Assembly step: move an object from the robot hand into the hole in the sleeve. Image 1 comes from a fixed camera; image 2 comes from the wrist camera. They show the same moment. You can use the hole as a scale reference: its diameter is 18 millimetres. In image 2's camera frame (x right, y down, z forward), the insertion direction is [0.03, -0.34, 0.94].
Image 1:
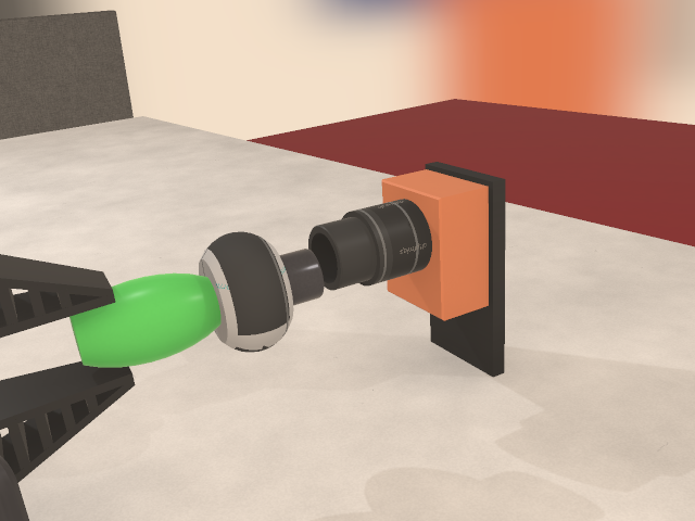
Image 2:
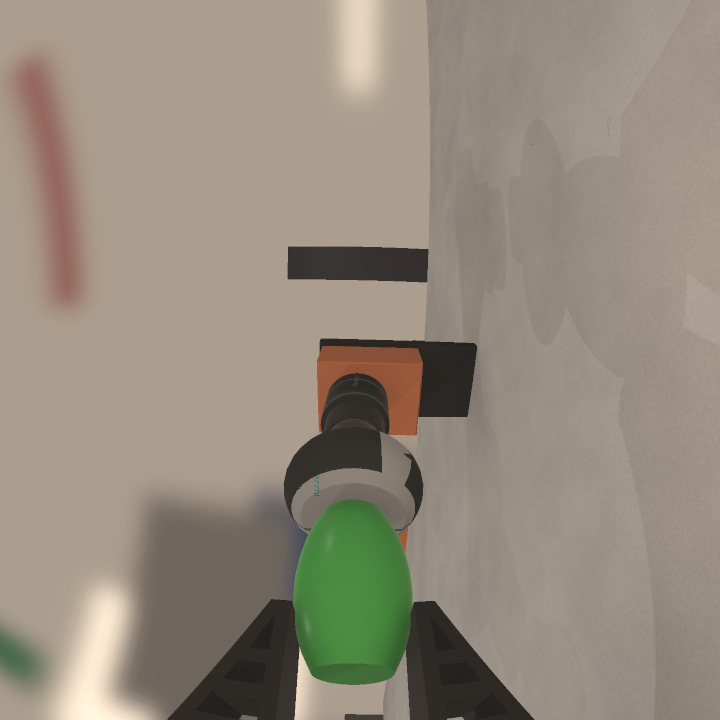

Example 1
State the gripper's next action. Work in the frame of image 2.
Tilt the object's tail end 3° to the left and 5° nearer to the camera, pivoting on its tip. Move the object 9 mm further from the camera. Then slide it straight in.
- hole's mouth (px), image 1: x=324, y=258
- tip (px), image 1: x=313, y=272
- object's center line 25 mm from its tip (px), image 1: x=241, y=292
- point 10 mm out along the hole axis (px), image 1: x=298, y=265
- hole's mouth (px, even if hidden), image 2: x=353, y=445
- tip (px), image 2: x=353, y=439
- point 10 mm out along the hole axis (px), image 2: x=351, y=462
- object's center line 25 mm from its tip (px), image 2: x=353, y=493
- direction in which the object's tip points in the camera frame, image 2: [-0.01, -0.43, 0.90]
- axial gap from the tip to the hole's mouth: 9 mm
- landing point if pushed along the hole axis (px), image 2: x=355, y=425
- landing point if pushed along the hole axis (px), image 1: x=336, y=266
